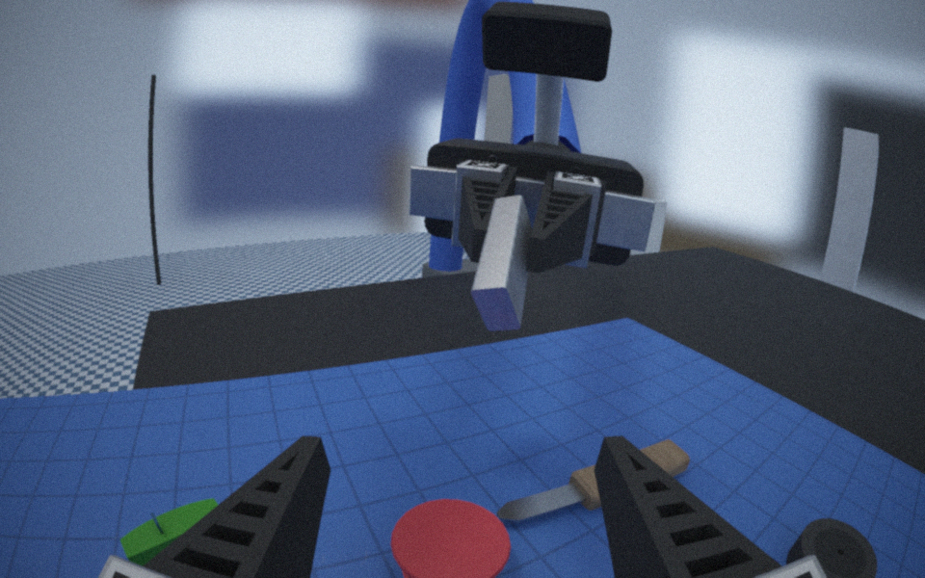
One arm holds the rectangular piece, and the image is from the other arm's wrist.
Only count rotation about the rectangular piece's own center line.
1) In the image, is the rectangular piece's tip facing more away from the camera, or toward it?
Toward
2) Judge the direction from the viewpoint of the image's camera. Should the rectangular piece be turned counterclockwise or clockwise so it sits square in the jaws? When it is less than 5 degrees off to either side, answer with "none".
Clockwise
